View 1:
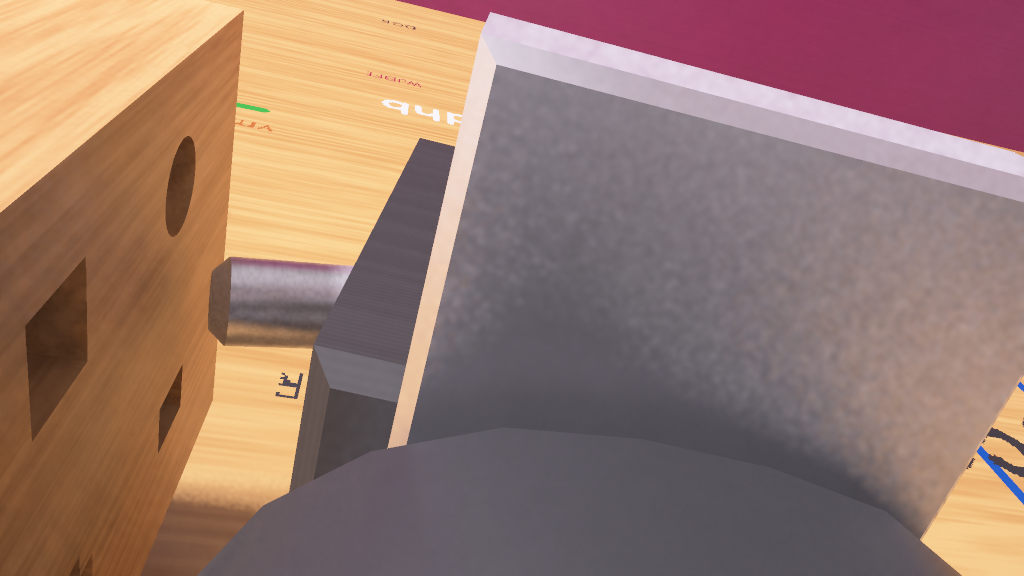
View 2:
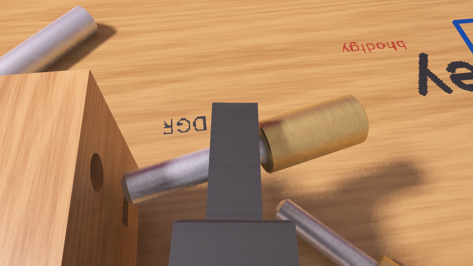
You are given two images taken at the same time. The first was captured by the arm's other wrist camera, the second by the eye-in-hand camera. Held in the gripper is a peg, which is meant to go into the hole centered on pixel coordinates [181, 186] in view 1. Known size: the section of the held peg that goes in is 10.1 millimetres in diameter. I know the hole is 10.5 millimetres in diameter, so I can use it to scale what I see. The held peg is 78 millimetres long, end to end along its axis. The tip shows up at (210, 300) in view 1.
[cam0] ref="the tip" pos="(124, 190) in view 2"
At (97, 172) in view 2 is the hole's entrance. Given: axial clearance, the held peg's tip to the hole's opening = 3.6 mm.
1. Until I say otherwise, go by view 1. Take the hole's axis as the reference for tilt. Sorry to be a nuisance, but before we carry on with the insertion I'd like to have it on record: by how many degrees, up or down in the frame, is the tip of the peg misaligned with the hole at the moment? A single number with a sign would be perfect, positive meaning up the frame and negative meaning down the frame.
-5.9°
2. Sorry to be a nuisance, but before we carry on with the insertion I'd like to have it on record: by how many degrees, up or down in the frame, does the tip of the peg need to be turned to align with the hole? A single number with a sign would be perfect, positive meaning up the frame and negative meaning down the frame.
+5.9°
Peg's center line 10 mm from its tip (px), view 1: (301, 305)
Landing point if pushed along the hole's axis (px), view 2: (111, 192)
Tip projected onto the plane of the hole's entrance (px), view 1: (176, 294)
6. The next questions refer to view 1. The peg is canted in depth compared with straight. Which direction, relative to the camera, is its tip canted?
Toward the camera
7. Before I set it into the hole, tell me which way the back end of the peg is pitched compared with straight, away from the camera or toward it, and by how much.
Away from the camera by 13.0°
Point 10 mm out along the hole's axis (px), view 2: (135, 169)
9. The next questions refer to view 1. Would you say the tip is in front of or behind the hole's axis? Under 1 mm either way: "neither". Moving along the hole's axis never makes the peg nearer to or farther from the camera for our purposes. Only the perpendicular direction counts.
Behind
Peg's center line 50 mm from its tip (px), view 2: (279, 142)
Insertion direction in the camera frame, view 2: [-0.99, 0.09, -0.06]
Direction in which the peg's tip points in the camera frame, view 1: [-0.91, -0.06, -0.40]
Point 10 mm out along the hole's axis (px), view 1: (280, 205)
